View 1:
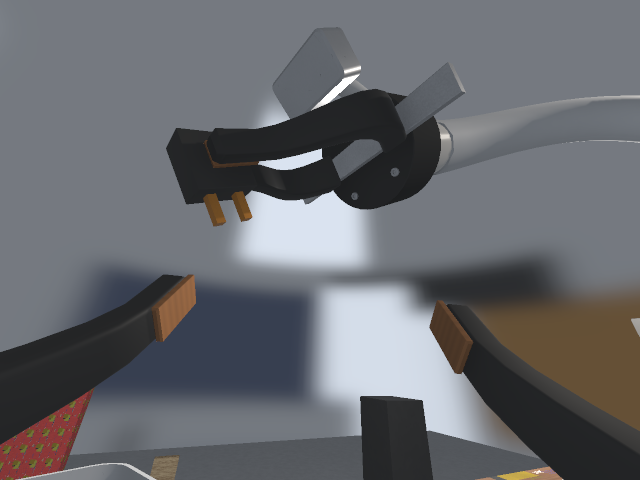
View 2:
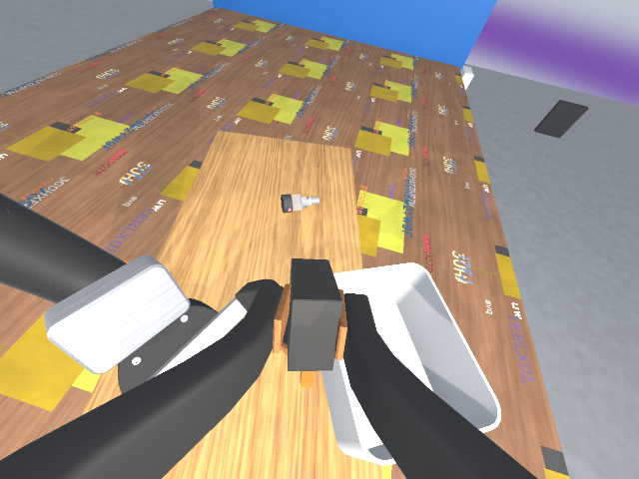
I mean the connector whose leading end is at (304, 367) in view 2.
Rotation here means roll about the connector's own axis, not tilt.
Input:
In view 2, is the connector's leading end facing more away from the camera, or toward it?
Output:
Away
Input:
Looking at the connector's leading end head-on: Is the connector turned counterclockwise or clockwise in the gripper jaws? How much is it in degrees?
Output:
8° clockwise
